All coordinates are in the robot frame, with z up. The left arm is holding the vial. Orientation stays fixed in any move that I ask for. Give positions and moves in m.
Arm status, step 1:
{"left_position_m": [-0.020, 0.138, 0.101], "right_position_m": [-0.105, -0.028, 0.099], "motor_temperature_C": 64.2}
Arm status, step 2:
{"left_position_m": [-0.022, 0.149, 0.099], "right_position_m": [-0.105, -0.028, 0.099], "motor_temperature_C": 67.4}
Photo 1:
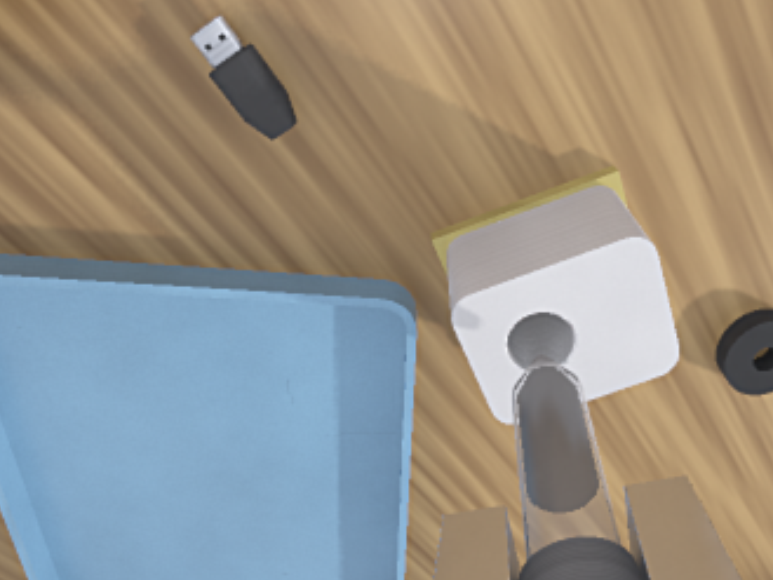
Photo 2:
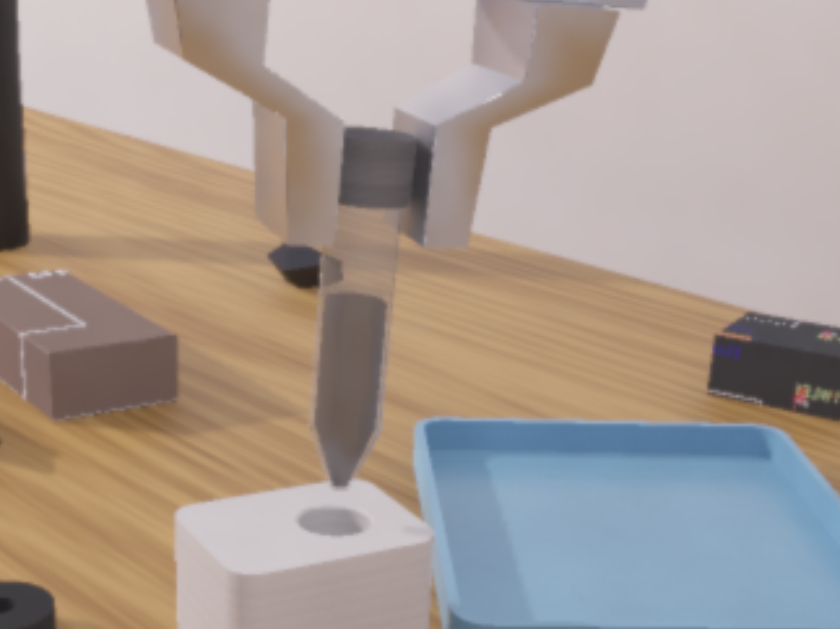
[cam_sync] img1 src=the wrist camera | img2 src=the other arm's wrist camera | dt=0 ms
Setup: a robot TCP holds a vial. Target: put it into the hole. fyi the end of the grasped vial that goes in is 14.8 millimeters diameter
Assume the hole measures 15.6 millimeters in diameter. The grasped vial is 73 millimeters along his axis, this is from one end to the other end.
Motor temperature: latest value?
67.4 C
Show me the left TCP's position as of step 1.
[-0.020, 0.138, 0.101]
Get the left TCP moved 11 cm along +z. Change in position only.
[0.000, 0.000, 0.110]
